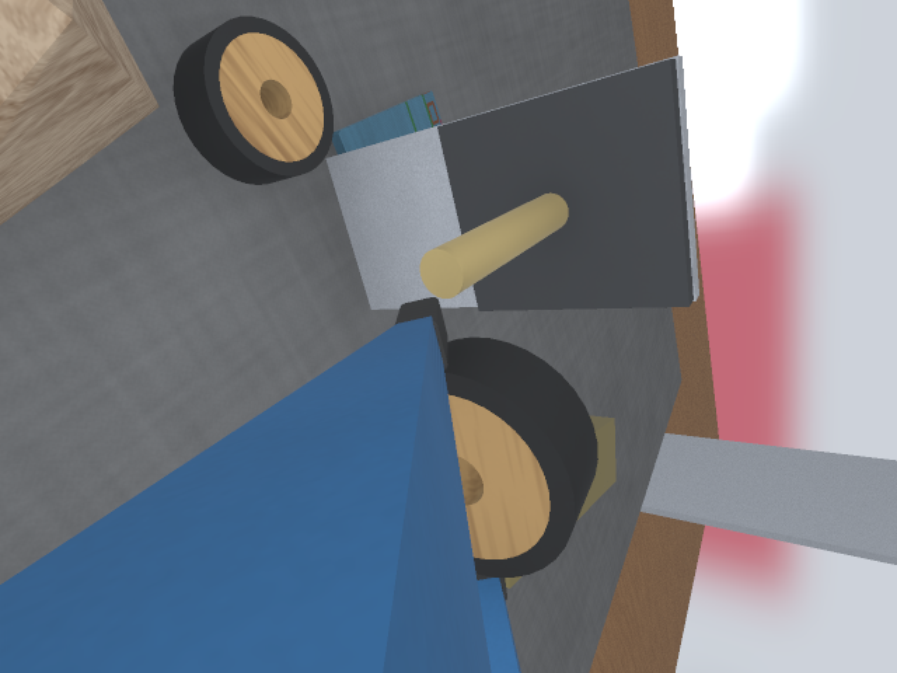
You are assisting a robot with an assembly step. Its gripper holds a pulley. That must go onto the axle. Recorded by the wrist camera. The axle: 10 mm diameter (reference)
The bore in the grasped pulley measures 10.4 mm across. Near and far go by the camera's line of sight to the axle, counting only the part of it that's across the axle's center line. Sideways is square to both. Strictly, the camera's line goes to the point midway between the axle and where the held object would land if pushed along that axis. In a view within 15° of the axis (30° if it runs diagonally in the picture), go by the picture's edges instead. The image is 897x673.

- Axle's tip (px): [440, 274]
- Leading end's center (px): [494, 432]
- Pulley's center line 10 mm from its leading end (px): [472, 459]
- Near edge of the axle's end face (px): [455, 258]
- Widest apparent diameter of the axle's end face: 52 px
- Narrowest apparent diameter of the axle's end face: 40 px
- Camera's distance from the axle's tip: 9.8 cm
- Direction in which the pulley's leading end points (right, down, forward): [0.47, -0.36, 0.81]
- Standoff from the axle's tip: 2.5 mm
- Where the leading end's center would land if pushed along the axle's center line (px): [499, 425]
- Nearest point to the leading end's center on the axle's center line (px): [433, 278]

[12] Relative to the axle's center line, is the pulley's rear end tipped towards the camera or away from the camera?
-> Towards

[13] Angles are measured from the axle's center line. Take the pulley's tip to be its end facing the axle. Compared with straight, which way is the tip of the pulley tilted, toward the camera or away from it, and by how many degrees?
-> Away from the camera, 7°

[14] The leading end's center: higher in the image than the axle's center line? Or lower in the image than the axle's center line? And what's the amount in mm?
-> Lower, 30.5 mm

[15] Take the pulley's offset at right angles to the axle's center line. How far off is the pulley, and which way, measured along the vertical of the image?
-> 30.5 mm toward the bottom
